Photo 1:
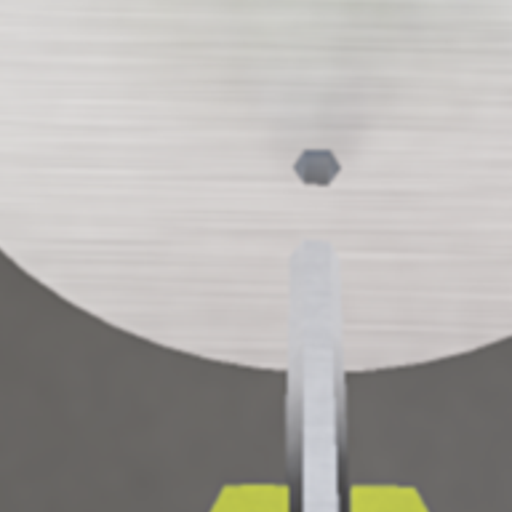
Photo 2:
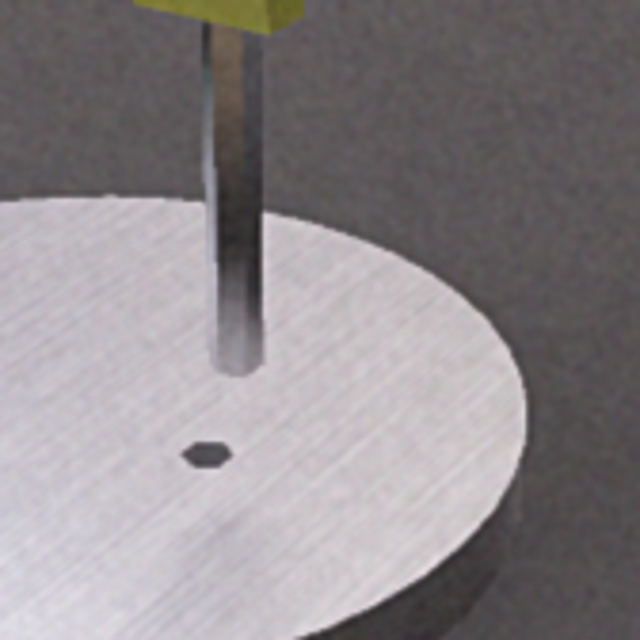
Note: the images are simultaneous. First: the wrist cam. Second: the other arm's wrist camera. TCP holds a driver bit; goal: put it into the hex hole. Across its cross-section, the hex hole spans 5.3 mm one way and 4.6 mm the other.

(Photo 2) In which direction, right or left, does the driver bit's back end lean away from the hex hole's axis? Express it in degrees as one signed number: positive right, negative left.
0
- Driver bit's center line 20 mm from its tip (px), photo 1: (316, 396)
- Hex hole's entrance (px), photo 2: (207, 454)
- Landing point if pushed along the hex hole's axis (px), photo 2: (238, 466)
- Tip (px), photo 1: (314, 256)
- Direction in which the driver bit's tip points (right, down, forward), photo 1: [0.00, -0.40, 0.92]
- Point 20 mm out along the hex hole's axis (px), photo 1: (315, 285)
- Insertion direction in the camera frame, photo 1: [0.01, -0.40, 0.92]
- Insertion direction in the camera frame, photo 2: [0.04, 0.82, 0.57]
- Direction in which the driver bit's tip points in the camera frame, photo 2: [0.03, 0.83, 0.56]
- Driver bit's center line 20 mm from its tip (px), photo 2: (233, 158)
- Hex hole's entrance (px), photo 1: (317, 167)
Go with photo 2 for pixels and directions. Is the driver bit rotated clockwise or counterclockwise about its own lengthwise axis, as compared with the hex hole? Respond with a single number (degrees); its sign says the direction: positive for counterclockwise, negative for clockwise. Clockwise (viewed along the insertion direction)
-5
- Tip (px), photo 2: (236, 366)
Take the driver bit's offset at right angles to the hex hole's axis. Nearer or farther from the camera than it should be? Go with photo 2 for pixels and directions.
nearer
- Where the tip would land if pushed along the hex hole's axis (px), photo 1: (315, 196)
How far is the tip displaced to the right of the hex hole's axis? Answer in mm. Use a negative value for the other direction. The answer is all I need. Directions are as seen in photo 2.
+3
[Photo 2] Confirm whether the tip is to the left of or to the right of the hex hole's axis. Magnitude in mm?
3 mm right
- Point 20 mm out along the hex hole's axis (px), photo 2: (201, 261)
